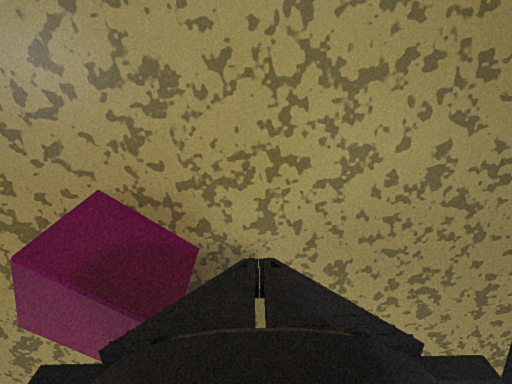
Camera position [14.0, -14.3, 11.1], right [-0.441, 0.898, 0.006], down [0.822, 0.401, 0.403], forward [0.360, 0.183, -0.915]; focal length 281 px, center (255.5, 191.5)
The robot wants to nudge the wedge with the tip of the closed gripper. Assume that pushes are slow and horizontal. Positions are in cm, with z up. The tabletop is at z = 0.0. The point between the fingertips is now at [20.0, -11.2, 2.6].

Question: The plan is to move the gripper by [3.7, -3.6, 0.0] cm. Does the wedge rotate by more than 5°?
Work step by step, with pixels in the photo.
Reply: The push goes from [258, 264] to [135, 299].
In the photo, it goes mostly left.
The center of mass is at [101, 293]. Projected to the push's height, it's at [89, 311].
The push's line passes through the center of mass.
Pushing left, through the center of mass, slides it with almost no turn.
Answer: No.

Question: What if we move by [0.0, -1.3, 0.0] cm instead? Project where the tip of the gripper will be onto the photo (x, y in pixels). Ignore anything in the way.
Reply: [227, 251]

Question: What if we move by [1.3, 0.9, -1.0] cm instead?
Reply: [262, 278]
